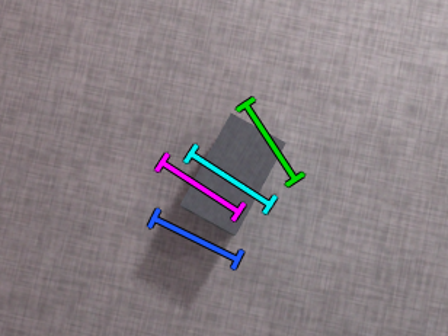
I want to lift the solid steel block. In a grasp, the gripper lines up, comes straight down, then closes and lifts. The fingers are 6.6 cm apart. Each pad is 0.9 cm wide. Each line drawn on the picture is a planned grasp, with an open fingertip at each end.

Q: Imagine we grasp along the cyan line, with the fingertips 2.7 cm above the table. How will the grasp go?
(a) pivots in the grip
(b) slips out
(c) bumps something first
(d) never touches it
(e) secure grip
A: e
